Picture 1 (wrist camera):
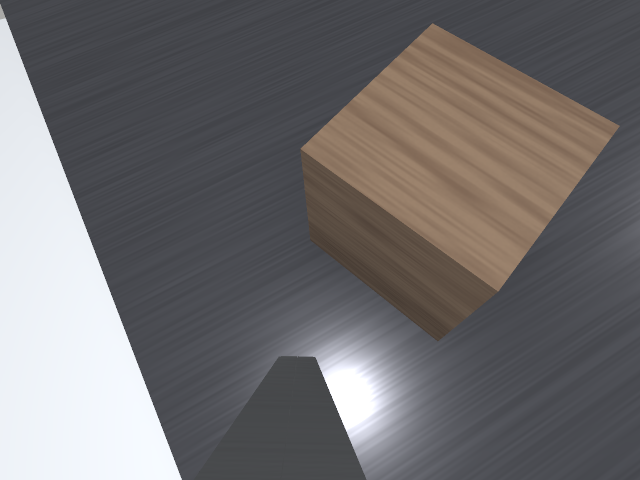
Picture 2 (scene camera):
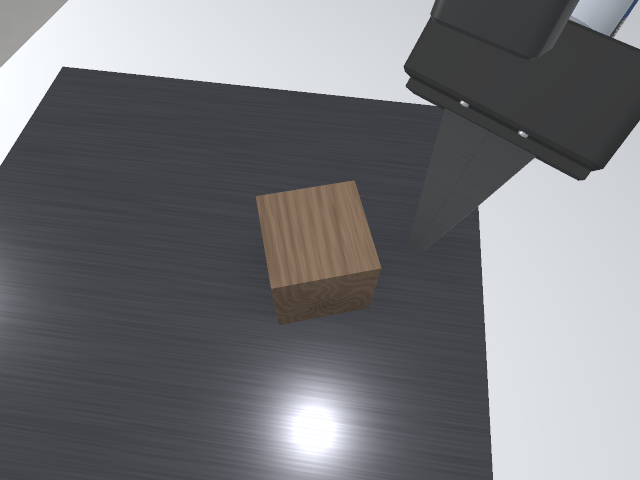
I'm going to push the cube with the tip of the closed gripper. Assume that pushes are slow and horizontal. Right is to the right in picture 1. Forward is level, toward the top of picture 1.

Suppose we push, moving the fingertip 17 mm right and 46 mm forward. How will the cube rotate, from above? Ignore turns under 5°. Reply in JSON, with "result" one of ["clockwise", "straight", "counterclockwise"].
{"result": "clockwise"}

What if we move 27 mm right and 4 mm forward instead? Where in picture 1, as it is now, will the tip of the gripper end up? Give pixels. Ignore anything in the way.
(390, 351)

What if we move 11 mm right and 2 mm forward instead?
(335, 356)

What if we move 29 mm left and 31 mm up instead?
(164, 346)
